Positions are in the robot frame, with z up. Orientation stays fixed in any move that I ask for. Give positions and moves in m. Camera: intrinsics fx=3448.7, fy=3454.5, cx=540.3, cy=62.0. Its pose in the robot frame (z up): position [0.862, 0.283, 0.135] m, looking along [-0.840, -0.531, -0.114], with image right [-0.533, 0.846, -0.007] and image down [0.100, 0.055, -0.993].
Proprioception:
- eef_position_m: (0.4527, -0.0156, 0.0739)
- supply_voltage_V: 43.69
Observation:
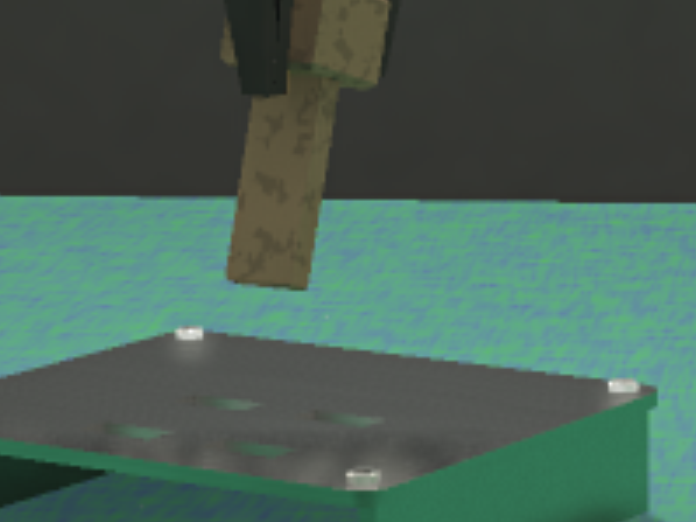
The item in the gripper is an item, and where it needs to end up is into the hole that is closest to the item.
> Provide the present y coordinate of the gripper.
-0.0156
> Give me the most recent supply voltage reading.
43.69 V
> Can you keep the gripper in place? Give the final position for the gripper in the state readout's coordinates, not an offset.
(0.4527, -0.0156, 0.0739)
